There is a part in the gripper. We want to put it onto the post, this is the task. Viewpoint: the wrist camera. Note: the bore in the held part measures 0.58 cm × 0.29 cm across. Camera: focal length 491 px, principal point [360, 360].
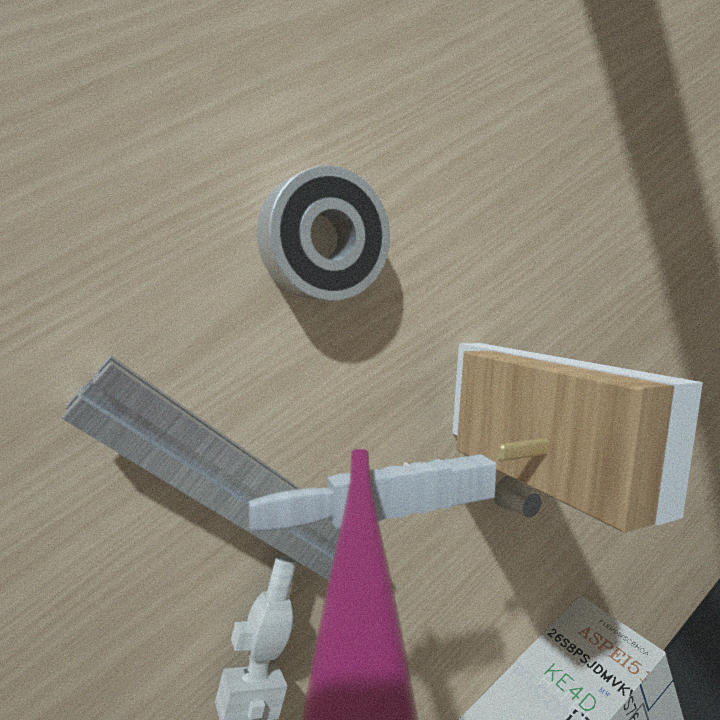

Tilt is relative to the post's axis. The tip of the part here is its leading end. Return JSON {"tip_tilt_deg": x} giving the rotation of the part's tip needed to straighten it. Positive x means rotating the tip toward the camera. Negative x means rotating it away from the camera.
{"tip_tilt_deg": -7}
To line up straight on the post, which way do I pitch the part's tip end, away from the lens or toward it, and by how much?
Away from the lens, 7°
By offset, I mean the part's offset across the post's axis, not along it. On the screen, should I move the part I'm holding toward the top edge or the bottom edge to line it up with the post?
top
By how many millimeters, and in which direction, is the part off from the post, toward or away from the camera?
9 mm toward the camera
